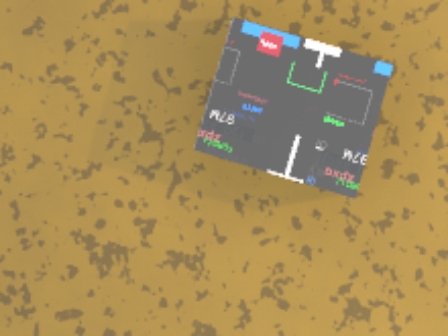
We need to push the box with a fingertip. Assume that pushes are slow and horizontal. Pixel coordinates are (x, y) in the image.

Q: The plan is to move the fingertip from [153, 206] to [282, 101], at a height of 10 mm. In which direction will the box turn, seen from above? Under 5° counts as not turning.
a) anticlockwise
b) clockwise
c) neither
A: b
